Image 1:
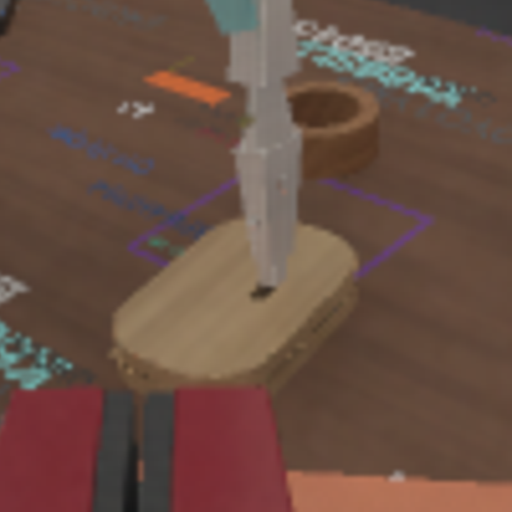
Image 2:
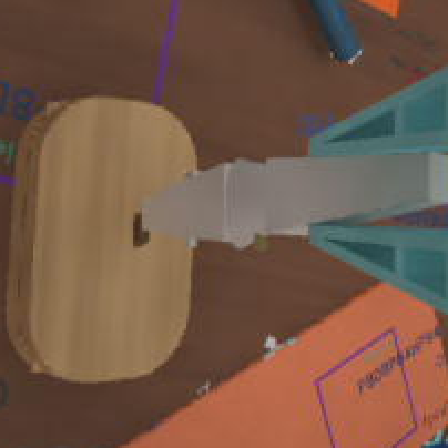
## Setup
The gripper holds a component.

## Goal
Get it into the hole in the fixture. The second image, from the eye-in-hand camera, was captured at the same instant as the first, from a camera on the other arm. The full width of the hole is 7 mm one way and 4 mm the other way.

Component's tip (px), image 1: (274, 280)
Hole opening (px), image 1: (262, 290)
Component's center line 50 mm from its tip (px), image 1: (263, 46)
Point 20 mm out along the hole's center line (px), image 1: (257, 207)
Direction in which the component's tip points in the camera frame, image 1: [0.03, 0.88, 0.48]
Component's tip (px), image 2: (150, 215)
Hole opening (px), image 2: (142, 230)
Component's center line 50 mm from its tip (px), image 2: (308, 194)
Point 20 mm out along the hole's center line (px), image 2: (202, 236)
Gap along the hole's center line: 0.8 mm
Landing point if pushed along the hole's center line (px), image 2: (147, 214)
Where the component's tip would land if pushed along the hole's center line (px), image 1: (275, 283)
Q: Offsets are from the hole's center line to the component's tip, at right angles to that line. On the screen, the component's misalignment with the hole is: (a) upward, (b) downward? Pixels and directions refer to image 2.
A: (a) upward
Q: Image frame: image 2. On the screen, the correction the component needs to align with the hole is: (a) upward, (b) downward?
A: (b) downward
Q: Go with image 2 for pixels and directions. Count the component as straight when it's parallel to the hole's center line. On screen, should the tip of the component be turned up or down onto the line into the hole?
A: up
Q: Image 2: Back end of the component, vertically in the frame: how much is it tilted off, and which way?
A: 6°, up
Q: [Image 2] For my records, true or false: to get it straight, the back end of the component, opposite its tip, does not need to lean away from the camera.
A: False
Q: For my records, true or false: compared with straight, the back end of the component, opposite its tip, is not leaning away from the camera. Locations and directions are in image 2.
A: True
